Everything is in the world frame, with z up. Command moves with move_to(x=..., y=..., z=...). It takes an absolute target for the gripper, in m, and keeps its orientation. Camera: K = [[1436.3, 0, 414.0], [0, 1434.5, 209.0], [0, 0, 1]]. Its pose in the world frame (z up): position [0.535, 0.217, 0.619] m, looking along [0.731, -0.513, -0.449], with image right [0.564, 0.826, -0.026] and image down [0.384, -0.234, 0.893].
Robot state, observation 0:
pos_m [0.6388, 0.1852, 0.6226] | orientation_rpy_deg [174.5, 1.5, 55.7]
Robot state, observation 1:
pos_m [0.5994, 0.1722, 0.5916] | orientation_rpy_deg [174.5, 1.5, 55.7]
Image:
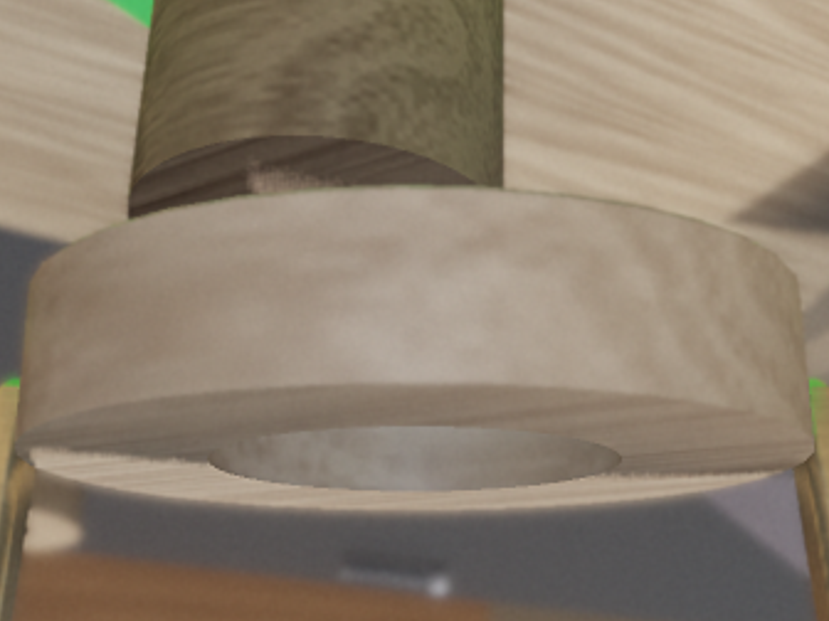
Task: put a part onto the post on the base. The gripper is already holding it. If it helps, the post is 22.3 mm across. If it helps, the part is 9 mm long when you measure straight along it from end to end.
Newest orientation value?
[174.5, 1.5, 55.7]

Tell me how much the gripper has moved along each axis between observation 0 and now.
[-0.0394, -0.0130, -0.0310]

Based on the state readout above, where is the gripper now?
[0.5994, 0.1722, 0.5916]
